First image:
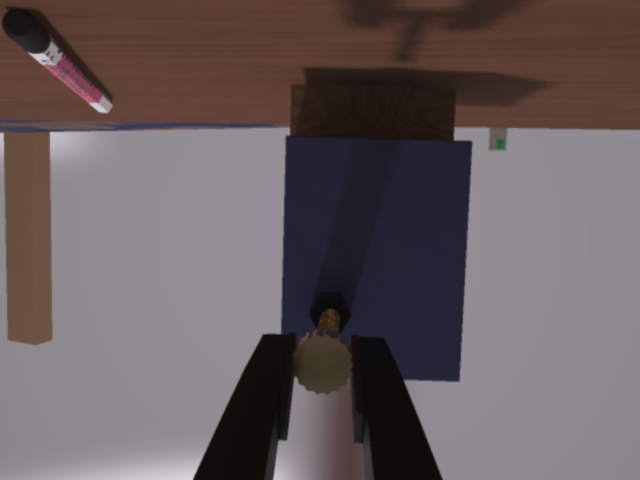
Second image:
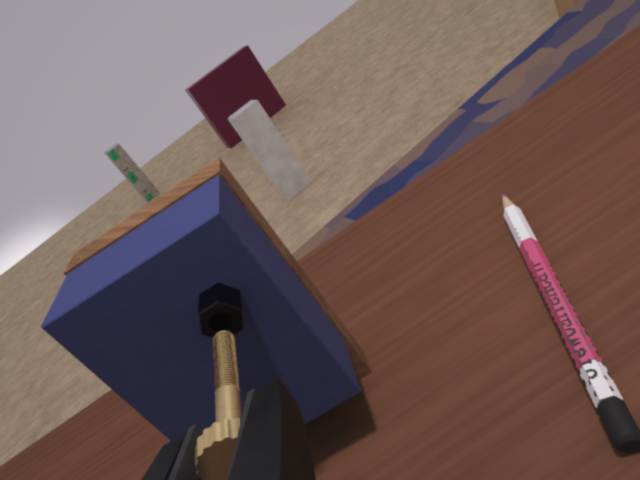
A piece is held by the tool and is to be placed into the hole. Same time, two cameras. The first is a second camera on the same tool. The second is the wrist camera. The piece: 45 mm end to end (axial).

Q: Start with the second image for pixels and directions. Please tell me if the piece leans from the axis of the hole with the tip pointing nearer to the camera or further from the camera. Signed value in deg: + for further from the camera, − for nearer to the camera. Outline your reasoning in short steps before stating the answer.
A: Tip at (224, 339)
30 mm back along its center line: (228, 414)
If it were straight, that would be at (225, 418)
The difference has a component of 4.1 px nearer to the camera
At about 3.38 px/mm, that's 4.1 / 3.38 = 1.2 mm
Its tail end leans asin(1.2 / 30) = 2° that way, so its tip points further from the camera
Answer: 2
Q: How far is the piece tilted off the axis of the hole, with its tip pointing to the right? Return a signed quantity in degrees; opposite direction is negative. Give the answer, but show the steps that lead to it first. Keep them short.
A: Tip at (224, 339)
30 mm back along its center line: (228, 414)
If it were straight, that would be at (225, 418)
The difference has a component of 3.6 px to the right
At about 4.52 px/mm, that's 3.6 / 4.52 = 0.8 mm
Its tail end leans asin(0.8 / 30) = 2° that way, so its tip points to the left
Answer: -2
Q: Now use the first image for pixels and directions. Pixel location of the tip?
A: (330, 317)
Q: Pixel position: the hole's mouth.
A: (330, 316)
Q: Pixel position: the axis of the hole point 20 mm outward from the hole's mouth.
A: (330, 332)
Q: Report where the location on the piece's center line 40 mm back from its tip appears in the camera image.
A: (323, 358)
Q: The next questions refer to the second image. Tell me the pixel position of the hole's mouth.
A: (221, 322)
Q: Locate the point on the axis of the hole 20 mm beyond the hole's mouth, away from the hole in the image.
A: (221, 367)
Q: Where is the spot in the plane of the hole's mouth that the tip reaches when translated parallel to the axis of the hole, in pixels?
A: (223, 324)
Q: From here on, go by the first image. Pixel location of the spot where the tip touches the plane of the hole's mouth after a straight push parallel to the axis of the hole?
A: (330, 312)
